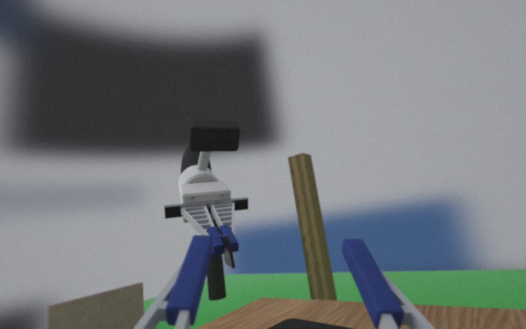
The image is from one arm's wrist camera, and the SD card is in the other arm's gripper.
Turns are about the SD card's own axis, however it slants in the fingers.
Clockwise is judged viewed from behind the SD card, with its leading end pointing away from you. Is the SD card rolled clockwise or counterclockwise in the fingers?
Clockwise

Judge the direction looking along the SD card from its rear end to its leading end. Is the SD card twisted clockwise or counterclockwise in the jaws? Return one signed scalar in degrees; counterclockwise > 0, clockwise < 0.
-6
